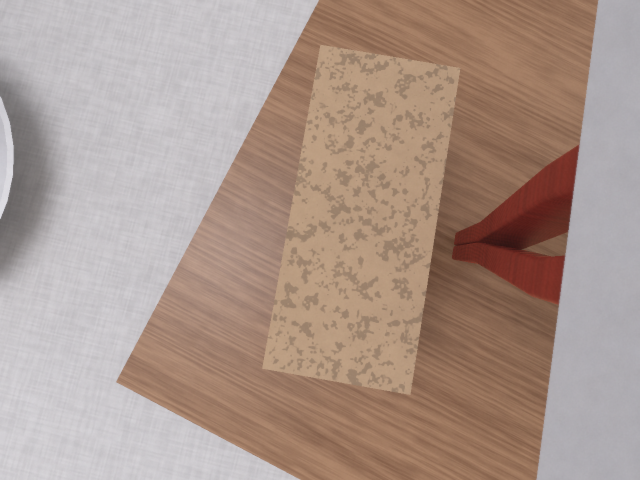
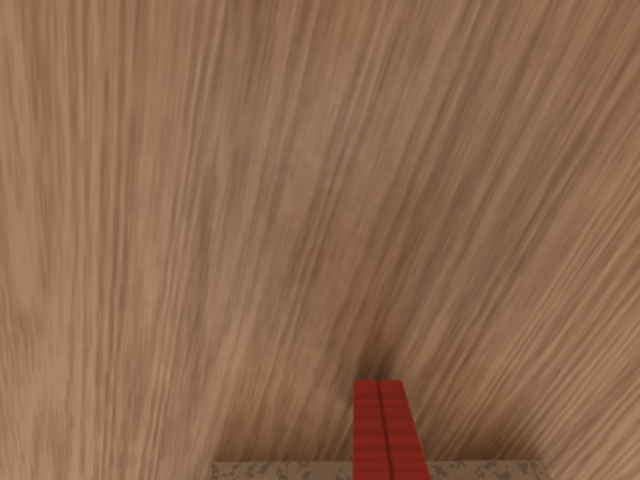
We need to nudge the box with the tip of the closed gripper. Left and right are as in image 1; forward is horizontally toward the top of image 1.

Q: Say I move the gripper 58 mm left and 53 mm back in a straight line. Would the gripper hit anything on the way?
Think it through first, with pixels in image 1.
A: Path of the gripper's tip: (474, 249) to (358, 357)
Height above the table: 7 mm to 7 mm
After 41 mm, a finger hits the box at (424, 296).
Answer: Yes.
